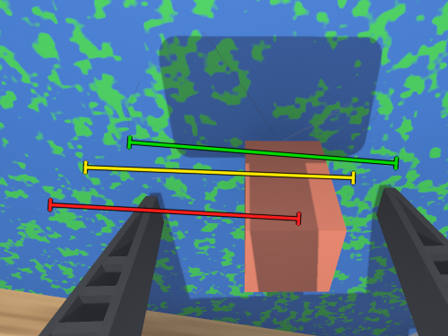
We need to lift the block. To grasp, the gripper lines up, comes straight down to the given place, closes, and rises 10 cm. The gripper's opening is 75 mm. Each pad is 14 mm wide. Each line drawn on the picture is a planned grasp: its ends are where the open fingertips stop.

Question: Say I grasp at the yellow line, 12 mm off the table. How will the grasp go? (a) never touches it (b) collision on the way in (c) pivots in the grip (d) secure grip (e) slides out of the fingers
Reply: d
